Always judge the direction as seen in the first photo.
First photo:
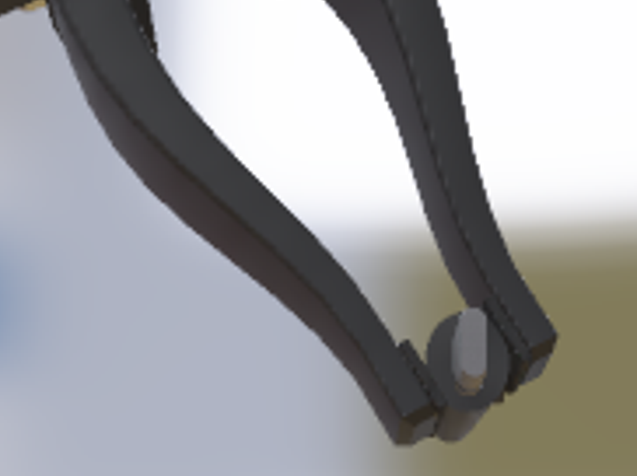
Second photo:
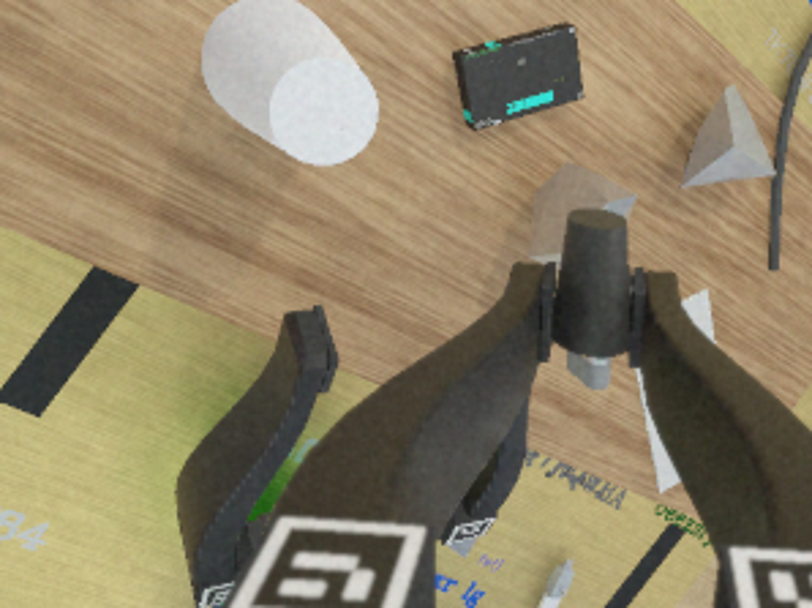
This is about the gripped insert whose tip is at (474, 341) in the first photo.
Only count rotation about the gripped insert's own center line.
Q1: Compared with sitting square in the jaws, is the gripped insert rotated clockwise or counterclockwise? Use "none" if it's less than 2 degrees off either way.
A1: Clockwise

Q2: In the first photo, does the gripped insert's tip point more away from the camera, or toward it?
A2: Toward
